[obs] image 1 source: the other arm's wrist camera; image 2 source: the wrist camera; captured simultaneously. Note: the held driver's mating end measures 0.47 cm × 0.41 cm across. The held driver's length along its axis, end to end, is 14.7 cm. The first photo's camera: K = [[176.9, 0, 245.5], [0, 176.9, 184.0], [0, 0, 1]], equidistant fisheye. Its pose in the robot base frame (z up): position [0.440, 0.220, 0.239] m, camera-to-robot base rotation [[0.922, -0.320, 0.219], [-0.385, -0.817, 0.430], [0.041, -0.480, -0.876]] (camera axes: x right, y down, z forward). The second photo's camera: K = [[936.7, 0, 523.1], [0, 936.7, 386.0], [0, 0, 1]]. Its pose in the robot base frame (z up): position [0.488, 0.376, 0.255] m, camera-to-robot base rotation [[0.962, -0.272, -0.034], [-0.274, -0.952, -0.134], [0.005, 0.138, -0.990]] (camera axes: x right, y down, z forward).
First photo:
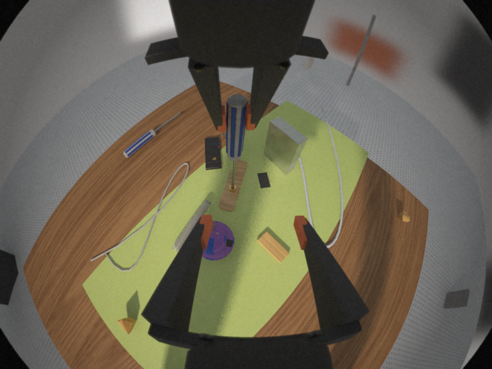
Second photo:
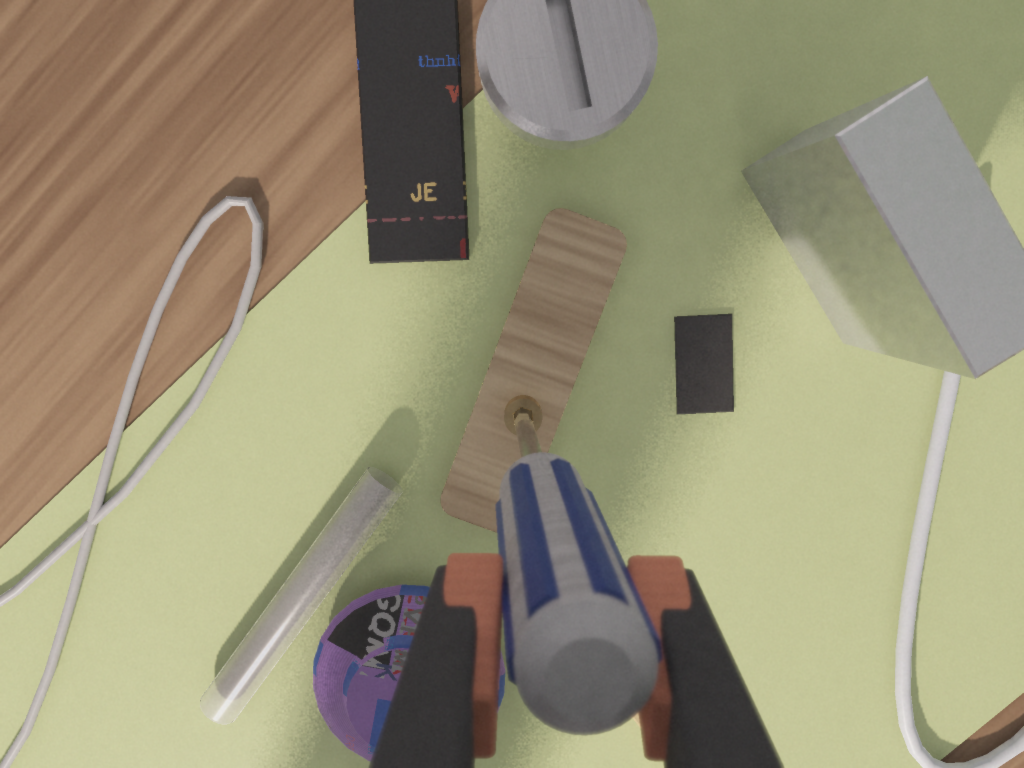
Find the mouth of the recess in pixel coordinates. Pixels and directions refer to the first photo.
(232, 187)
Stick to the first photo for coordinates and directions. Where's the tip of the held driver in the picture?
(232, 186)
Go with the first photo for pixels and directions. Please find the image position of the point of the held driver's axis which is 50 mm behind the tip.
(233, 166)
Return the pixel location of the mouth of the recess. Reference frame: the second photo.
(523, 417)
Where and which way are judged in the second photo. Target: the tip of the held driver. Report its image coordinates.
(523, 421)
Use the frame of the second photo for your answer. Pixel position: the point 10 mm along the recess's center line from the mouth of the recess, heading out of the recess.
(523, 424)
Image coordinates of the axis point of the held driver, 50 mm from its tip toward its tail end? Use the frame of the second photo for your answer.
(534, 466)
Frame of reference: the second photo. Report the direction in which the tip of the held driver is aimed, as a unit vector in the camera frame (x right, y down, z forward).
[-0.05, -0.15, 0.99]
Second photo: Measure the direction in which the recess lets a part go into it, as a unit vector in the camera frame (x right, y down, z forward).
[0.00, -0.14, 0.99]
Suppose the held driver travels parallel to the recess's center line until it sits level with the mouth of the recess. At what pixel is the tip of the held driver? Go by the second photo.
(522, 418)
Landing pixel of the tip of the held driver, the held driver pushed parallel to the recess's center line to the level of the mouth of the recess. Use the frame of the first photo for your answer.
(232, 187)
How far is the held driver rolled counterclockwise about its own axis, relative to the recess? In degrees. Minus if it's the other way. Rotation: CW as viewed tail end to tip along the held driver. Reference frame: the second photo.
20
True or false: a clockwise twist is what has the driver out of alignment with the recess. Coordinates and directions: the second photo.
False
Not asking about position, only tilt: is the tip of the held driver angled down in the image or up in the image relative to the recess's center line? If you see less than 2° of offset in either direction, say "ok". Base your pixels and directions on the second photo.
ok
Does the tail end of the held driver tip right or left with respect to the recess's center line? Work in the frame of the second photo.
right
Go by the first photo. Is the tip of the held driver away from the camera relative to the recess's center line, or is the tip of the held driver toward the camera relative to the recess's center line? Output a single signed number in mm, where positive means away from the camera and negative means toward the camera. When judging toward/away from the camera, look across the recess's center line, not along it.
-0.2
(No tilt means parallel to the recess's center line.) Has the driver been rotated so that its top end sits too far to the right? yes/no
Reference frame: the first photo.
yes
